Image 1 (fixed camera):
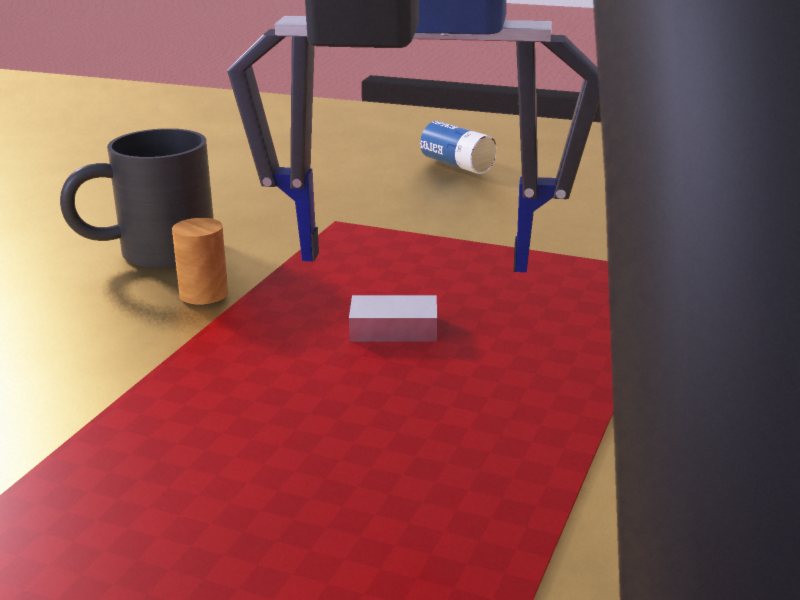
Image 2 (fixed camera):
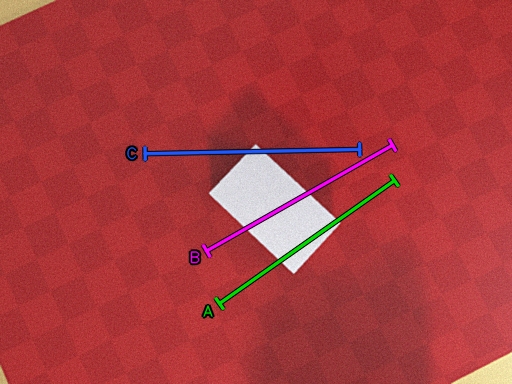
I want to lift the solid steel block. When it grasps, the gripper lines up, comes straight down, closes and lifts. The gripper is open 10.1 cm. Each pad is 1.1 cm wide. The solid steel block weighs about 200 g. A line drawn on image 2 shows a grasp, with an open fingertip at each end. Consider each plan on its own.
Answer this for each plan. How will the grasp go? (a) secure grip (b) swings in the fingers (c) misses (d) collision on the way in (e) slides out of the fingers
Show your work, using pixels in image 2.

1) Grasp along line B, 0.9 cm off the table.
Open fingertips: (206, 250) and (392, 145)
Way in: clear.
The fingers overlap it by 0.7 cm from their tips.
Width at the pads: 3.3 cm
Once gripped, the pads press on it about 10° from head-on.
Weight: about 200 g
Center of mass: (273, 209), 0.2 cm horizontally from the middle of where it's gripped
The pads can hold that.
Answer: a

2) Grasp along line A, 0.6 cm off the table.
Open fingertips: (219, 303) and (394, 180)
Way in: clear.
The fingers overlap it by 0.9 cm from their tips.
Width at the pads: 3.2 cm
Once gripped, the pads press on it about 5° from head-on.
Weight: about 200 g
Center of mass: (273, 209), 2.3 cm horizontally from the middle of where it's gripped
The pads can hold that.
Answer: a
